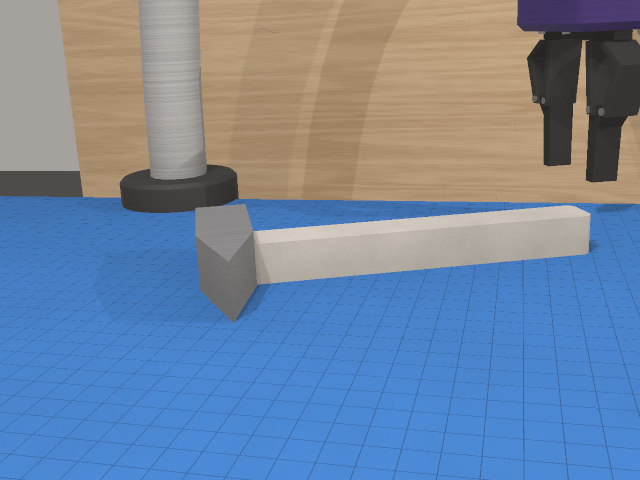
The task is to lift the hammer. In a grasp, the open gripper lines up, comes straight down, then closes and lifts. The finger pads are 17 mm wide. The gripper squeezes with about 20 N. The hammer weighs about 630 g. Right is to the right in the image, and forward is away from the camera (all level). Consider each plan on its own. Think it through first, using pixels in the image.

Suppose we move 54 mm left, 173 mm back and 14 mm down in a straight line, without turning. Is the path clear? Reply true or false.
Path of the gripper's tip: (577, 171) to (579, 276)
Height above the table: 24 mm to 10 mm
After 78 mm, a finger hits the hammer at (588, 212).
Answer: false

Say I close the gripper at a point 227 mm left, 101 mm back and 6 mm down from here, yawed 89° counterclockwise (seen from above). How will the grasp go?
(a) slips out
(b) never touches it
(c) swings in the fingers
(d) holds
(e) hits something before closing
Open fingertips: (175, 238) and (270, 230)
Their height above the table: 18 mm
Way in: clear.
The fingers overlap it by 11 mm from their tips.
Width at the pads: 28 mm
Once gripped, the pads press on it head-on.
Weight: about 630 g
Center of mass: (245, 250), 24 mm horizontally from the middle of where it's gripped
The pads can hold that.
Answer: d
